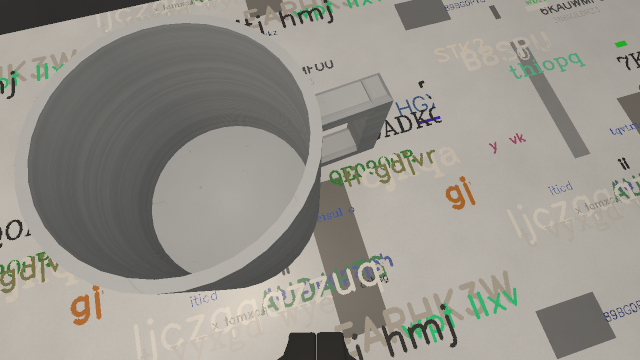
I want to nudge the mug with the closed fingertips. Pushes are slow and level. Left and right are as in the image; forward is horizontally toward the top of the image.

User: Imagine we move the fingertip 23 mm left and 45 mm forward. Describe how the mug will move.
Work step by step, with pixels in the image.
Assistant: The push goes from (316, 356) to (266, 244).
In the image, it goes mostly up.
The center of mass is at (230, 177). Projected to the push's height, it's at (241, 190).
The push's line passes through the center of mass.
Pushing up, through the center of mass, slides it with almost no turn.
Answer: It slides along with almost no turn.
